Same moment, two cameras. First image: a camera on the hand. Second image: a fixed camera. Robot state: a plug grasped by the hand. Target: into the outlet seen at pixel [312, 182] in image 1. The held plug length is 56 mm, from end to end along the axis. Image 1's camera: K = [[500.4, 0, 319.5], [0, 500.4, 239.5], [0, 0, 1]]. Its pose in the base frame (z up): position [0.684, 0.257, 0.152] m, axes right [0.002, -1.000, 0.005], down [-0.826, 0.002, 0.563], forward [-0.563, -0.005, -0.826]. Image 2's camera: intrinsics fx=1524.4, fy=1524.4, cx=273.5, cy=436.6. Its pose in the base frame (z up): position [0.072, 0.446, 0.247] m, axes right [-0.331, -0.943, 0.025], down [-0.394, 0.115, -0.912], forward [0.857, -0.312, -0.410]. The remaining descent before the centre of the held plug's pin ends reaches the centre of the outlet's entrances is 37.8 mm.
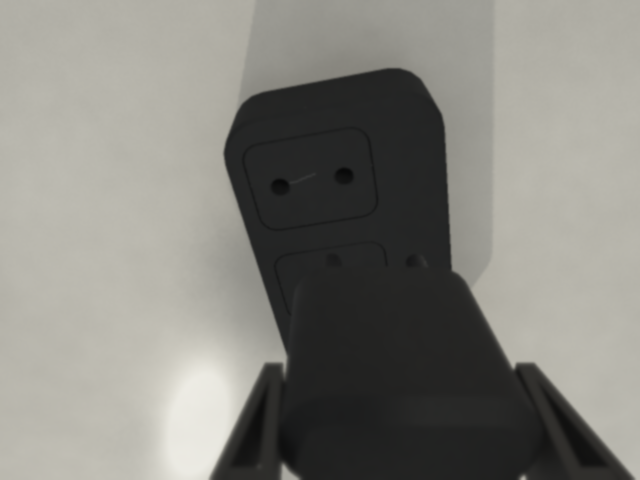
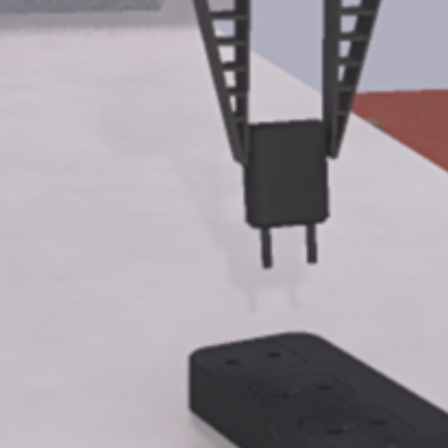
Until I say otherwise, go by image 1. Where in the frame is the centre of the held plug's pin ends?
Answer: (373, 261)

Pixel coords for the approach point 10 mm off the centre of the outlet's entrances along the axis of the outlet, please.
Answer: (311, 199)

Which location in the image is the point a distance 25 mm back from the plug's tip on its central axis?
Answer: (385, 321)

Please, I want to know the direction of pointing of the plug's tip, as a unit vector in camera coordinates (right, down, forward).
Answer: [0.01, -0.40, 0.92]

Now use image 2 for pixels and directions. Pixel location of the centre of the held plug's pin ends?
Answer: (290, 266)

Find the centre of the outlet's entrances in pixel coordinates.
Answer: (253, 358)

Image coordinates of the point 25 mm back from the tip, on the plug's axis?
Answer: (286, 202)

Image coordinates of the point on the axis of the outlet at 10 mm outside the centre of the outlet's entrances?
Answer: (254, 335)

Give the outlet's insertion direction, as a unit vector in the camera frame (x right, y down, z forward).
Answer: [-0.02, 0.91, 0.41]

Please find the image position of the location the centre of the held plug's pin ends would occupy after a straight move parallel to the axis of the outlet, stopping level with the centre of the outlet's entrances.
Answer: (287, 355)

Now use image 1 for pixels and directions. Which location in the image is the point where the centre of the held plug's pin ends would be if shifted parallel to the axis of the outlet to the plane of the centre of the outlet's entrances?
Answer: (361, 183)

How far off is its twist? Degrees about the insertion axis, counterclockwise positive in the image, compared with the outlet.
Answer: -11

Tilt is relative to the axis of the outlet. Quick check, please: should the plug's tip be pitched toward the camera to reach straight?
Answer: Yes

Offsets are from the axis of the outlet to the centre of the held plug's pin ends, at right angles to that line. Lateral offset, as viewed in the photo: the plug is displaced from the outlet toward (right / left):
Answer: Right

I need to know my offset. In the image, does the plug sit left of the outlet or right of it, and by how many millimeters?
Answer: Right of it, 14 mm

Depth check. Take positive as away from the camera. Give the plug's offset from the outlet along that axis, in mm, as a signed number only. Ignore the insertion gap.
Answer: +2

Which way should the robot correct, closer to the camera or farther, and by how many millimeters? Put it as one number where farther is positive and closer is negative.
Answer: -2 mm

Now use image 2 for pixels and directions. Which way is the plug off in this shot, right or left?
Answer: It's off to the right.

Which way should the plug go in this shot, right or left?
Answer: It should go left.
